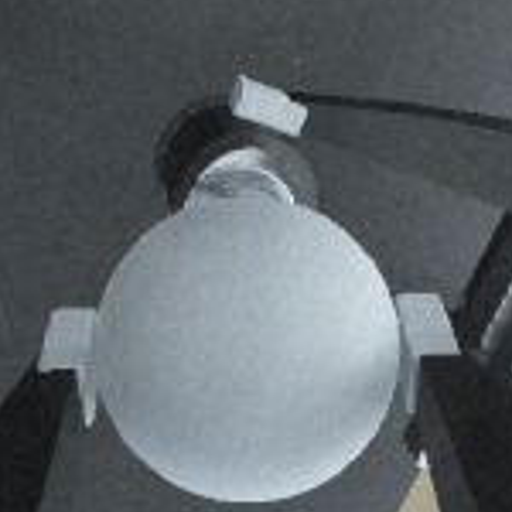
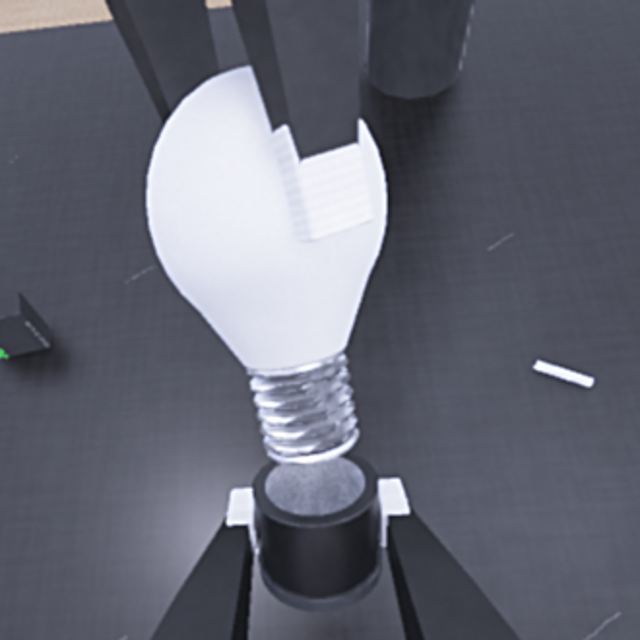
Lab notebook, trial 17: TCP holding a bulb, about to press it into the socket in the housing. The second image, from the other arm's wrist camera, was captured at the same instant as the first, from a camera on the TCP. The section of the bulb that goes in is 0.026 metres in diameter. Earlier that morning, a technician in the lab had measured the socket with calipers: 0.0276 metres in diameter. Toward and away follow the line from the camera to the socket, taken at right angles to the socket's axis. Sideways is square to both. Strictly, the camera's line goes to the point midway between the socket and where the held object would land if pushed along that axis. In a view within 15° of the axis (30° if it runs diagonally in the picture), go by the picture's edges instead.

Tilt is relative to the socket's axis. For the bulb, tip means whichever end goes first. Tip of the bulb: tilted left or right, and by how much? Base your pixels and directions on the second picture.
Right by 6.1°
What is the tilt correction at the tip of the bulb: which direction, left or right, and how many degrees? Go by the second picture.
Left, 6.1°
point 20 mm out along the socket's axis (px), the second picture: (310, 420)
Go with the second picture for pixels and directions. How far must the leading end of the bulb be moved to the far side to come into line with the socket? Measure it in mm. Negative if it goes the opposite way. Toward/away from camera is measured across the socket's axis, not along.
-4.3
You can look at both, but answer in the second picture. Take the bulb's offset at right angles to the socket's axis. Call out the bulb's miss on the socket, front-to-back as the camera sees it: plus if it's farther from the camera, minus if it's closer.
+4.3 mm
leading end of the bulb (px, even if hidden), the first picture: (239, 213)
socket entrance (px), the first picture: (247, 204)
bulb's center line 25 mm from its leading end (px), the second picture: (295, 355)
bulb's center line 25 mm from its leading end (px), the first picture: (241, 262)
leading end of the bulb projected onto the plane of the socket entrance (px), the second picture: (314, 473)
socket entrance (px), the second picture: (314, 482)
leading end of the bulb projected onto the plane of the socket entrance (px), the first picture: (231, 199)
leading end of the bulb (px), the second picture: (312, 444)
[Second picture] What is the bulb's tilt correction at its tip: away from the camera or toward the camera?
The tip needs 8.6° away from the camera.
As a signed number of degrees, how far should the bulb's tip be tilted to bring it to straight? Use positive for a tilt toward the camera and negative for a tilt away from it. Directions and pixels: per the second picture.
-8.6°
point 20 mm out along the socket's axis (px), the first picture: (266, 235)
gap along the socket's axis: 9.8 mm
